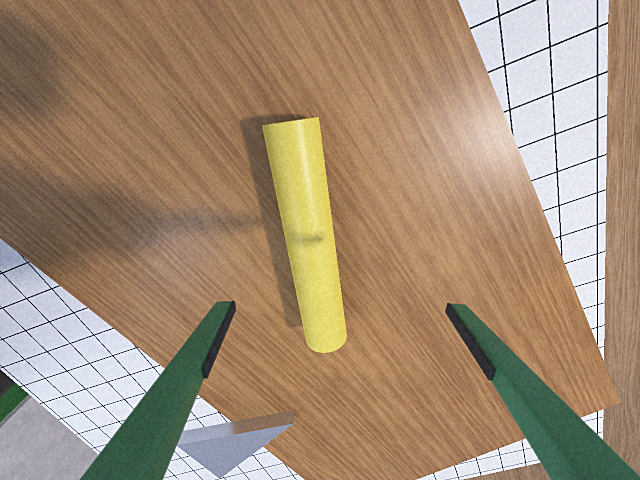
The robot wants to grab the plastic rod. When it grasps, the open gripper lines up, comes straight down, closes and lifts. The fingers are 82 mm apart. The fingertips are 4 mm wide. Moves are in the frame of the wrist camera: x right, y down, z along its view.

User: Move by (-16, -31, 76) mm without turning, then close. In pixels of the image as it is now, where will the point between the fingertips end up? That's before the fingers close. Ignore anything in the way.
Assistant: (308, 232)

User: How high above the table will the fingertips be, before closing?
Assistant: 17 mm

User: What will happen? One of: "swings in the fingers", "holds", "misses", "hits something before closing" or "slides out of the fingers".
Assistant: holds

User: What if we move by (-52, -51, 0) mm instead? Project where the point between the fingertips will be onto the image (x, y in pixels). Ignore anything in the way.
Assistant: (206, 175)

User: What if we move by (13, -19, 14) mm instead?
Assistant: (367, 256)

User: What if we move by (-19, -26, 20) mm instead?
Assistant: (297, 240)

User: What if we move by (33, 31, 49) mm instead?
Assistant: (393, 341)

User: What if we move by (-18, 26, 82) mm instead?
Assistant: (306, 315)

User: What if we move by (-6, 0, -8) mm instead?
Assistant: (325, 311)

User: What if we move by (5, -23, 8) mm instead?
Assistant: (351, 245)
